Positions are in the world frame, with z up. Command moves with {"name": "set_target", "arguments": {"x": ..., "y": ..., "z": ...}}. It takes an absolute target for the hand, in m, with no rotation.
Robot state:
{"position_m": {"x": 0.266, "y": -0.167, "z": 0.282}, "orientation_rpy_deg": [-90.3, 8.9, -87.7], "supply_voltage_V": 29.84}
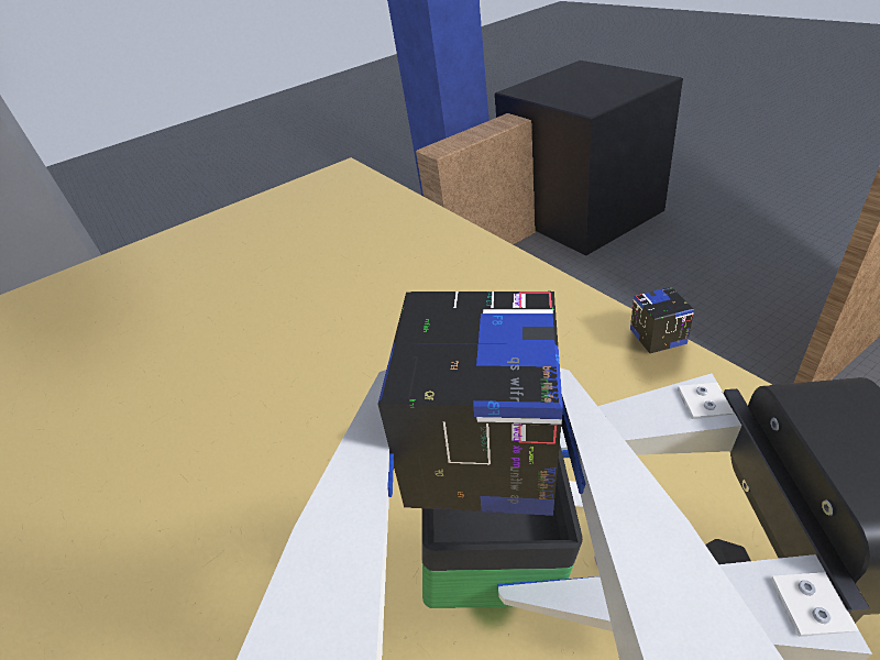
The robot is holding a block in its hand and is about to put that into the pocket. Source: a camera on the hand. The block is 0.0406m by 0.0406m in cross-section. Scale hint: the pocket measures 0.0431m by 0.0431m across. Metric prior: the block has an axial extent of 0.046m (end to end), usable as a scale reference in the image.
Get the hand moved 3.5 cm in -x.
{"name": "set_target", "arguments": {"x": 0.231, "y": -0.167, "z": 0.282}}
